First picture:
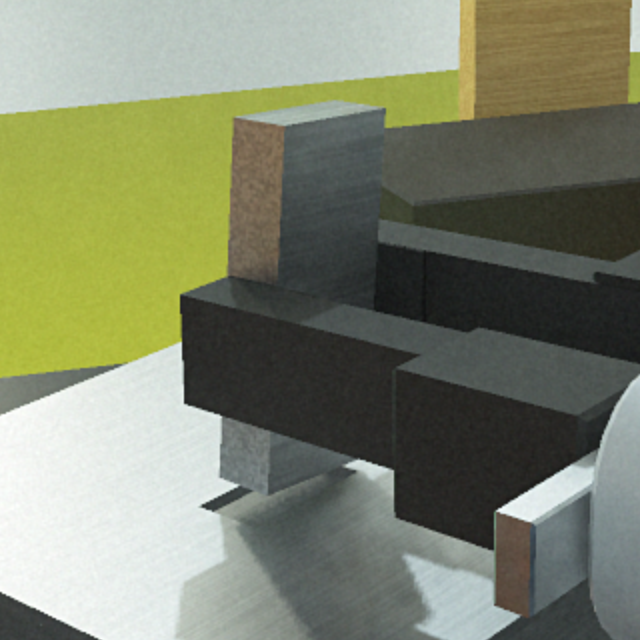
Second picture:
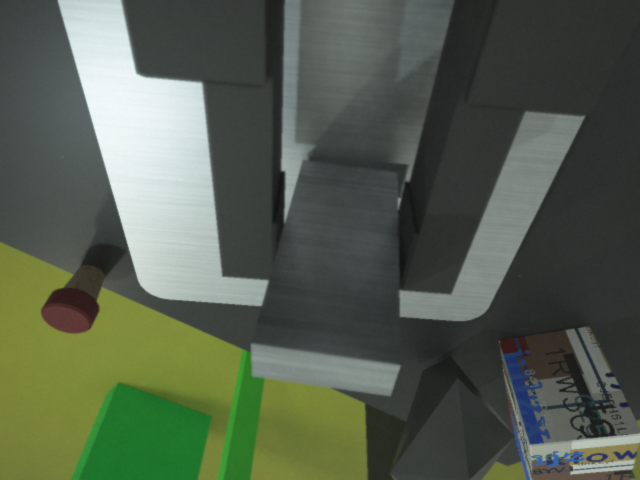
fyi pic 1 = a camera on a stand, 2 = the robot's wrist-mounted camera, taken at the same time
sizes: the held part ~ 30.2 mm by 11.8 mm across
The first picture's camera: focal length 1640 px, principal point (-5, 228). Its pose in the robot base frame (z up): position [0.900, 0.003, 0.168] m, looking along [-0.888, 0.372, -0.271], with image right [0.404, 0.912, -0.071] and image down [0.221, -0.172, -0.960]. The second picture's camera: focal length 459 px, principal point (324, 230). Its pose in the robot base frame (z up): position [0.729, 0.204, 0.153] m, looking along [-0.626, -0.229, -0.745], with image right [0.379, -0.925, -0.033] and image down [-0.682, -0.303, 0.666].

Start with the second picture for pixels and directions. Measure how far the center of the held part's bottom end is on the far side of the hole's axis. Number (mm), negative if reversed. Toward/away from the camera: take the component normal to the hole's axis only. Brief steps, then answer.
The second picture: leading end at (347, 181), hole at (356, 177)
The first picture: leading end at (293, 467), hole at (279, 488)
Let g be the gap along the axis, d the offset away from the second picture's camera, and s the offset to the right in the second picture
s ≈ -3.0 mm
In the second picture it looks 1.1 mm out along the axis: 0.58 g + 0.82 d + 0.01 s = 1.1
In the first picture it looks 4.2 mm out along the axis: 0.91 g + 0.22 d - 0.36 s = 4.2
Solving: g = 3.7 mm, d = -1.3 mm
Answer: -1.3
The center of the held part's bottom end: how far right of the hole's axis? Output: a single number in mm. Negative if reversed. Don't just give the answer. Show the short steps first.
Leading end at (347, 181), hole at (356, 177)
Gap along the axis ≈ 3.7 mm
Pushed straight in, it lands at (347, 174)
Its miss has a component of 9.1 px left
Scale that way ≈ 3.03 px/mm
Offset = 9.1 / 3.03 = 3.0 mm
Answer: -3.0
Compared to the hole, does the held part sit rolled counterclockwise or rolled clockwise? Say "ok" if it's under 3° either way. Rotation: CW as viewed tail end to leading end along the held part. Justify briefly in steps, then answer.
Across its leading end, its midline runs from (301, 175) to (394, 187)
Matched to the hole, that would run from (301, 175) to (394, 187)
So it's rolled about 0°
Answer: ok
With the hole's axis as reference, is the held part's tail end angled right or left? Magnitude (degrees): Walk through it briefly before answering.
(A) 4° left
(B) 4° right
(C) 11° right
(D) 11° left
Leading end at (347, 181)
50 mm back along its center line: (332, 297)
If it were straight, that would be at (348, 302)
The difference has a component of 16.0 px left
At about 4.14 px/mm, that's 16.0 / 4.14 = 3.9 mm
Its tail end leans asin(3.9 / 50) = 4° that way, so its leading end points right
Answer: A
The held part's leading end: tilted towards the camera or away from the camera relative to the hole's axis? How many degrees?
Away, 2°
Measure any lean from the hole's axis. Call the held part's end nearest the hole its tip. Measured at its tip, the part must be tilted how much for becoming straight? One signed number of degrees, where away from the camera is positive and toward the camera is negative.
-2°
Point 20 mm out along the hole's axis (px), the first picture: (277, 393)
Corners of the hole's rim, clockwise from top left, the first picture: (198, 506), (303, 453), (358, 471), (254, 527)
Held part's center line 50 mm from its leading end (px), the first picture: (305, 218)
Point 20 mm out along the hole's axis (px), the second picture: (358, 216)
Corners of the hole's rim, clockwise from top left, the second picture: (309, 156), (409, 164), (401, 198), (307, 190)
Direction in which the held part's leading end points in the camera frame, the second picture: [0.11, -0.64, 0.76]
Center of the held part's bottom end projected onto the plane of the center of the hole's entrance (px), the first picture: (293, 484)
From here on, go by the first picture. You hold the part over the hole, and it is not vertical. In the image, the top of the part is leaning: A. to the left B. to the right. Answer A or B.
B
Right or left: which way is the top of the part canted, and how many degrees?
Right, 4 degrees
